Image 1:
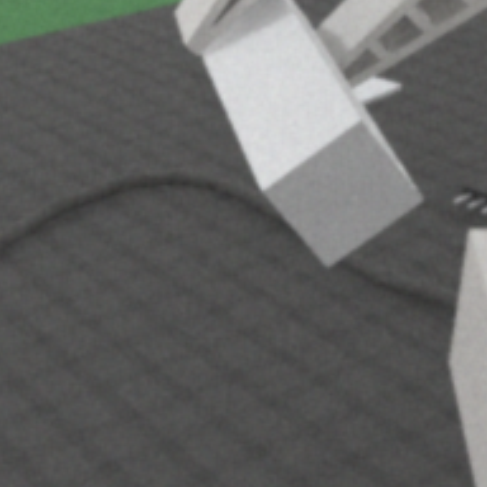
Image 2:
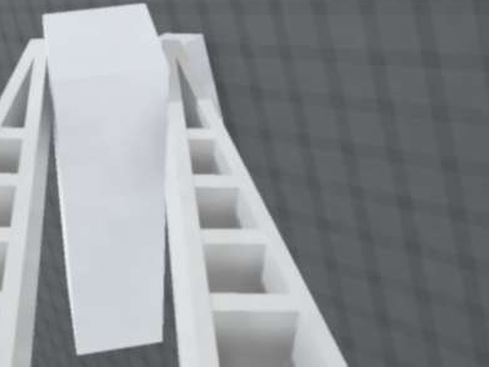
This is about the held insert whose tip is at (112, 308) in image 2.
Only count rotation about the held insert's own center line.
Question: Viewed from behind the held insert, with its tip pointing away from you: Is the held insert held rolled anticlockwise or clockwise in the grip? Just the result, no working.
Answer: Anticlockwise

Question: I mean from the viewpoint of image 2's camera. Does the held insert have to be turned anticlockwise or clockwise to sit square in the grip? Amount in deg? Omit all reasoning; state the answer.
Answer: 9 degrees clockwise

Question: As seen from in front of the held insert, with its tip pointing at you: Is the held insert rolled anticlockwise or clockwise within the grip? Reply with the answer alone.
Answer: Clockwise

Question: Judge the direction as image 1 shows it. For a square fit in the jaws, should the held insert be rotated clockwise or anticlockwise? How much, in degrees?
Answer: 9 degrees anticlockwise
